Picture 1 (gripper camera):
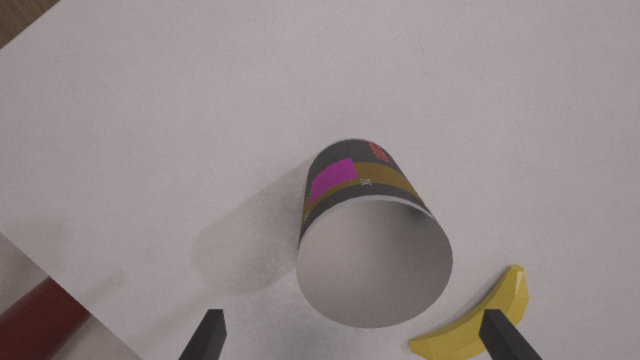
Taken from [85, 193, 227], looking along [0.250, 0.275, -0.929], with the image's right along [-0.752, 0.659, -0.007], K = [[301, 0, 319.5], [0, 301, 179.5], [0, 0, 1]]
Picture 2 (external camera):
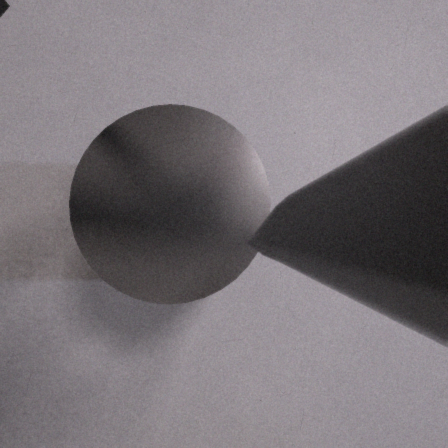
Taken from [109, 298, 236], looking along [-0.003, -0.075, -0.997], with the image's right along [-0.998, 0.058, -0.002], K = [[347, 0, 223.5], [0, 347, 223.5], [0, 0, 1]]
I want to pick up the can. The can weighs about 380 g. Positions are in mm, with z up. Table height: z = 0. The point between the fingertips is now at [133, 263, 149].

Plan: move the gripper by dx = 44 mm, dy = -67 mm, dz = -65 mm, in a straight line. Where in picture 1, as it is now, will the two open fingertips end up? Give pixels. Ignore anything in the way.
[110, 188] and [279, 188]

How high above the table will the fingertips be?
84 mm

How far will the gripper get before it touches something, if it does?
About 63 mm
